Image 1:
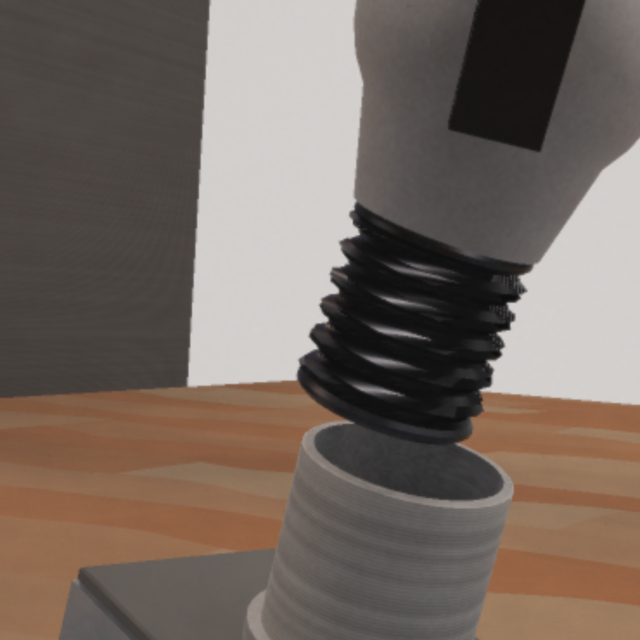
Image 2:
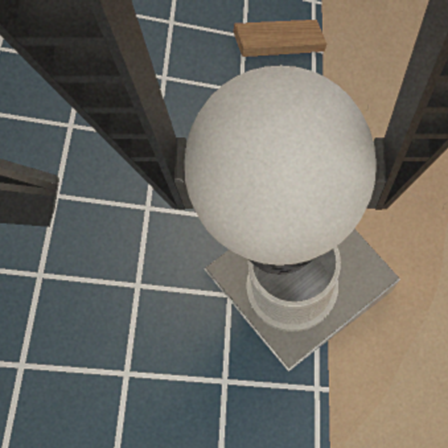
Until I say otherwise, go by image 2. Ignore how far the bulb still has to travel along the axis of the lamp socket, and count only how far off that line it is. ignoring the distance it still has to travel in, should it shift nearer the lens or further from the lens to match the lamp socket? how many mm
nearer the lens, 5 mm
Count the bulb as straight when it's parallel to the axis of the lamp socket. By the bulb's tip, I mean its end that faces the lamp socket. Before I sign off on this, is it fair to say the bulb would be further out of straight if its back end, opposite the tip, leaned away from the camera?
No
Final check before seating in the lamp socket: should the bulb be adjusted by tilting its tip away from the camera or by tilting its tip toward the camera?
It should be adjusted by tilting its tip 5.5° toward the camera.
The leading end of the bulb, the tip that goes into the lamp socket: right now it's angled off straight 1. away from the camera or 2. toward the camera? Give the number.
1
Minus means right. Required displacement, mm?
-5 mm
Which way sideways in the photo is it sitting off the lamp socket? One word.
left
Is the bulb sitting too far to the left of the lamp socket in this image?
Yes
